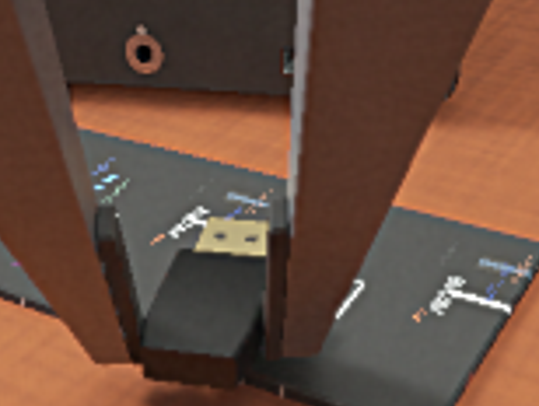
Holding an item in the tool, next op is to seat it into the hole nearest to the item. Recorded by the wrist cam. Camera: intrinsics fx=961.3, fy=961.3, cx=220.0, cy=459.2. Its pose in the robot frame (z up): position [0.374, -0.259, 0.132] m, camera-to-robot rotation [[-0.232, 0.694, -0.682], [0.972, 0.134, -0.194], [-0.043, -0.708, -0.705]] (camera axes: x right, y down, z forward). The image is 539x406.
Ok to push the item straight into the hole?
Yes. It's lined up and straight, so slide it straight in.
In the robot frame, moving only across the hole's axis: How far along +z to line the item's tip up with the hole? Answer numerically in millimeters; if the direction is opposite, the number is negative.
0.1
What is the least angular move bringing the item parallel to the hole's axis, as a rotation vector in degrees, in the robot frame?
[0, 0, 0]
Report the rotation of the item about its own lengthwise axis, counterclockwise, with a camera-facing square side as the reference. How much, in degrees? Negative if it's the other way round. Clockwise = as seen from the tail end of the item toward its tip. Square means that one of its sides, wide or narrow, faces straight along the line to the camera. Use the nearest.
21
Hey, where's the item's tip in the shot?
[243, 231]
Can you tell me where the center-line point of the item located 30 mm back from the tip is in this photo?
[200, 337]
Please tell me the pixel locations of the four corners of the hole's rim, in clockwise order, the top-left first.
[283, 50], [339, 53], [338, 75], [283, 72]
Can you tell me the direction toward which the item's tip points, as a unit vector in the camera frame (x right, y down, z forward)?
[0.23, -0.69, 0.68]
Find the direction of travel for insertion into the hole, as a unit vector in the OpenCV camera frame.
[0.23, -0.69, 0.68]
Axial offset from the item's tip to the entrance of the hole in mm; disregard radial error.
69.4 mm
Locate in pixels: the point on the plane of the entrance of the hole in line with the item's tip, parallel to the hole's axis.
[311, 63]
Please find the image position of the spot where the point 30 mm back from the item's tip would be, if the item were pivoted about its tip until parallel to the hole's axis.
[200, 337]
